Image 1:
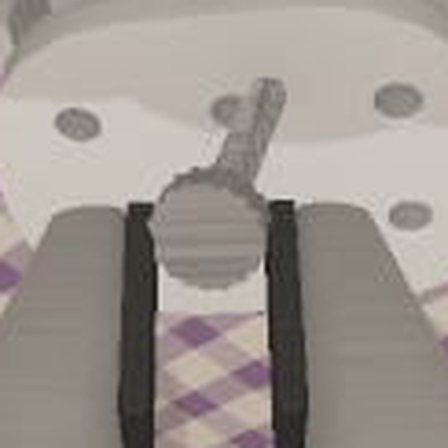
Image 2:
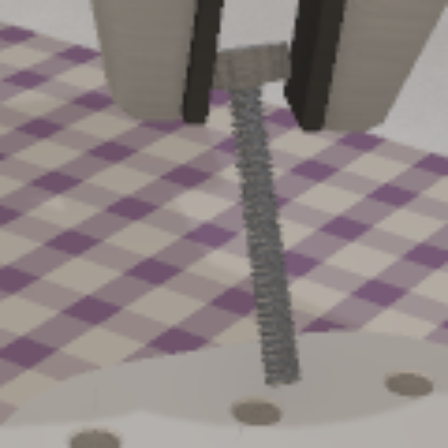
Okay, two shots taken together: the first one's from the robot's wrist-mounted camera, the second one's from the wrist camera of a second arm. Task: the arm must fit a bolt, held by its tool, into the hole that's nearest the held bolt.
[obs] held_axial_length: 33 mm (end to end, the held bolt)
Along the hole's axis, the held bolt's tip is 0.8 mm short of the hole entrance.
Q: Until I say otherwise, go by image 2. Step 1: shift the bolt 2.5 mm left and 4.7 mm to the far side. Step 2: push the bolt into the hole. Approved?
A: No. That move goes the wrong way. Swing the bolt's tail end 10.5 degrees right and 18.7 degrees to the near side, pivoting on its tip. Move the bolt 2.5 mm left and 4.7 mm to the near side. Then push it straight in.
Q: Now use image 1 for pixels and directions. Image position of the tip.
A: (268, 94)
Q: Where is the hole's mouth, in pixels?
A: (234, 115)
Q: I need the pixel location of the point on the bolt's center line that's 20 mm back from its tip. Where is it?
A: (234, 172)
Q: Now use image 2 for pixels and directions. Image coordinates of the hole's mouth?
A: (257, 410)
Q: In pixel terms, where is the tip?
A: (283, 381)
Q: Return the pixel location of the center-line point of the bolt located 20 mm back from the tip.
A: (257, 183)
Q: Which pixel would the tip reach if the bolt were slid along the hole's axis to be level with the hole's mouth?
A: (282, 388)
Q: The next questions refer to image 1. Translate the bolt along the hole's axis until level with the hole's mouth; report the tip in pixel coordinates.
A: (268, 89)
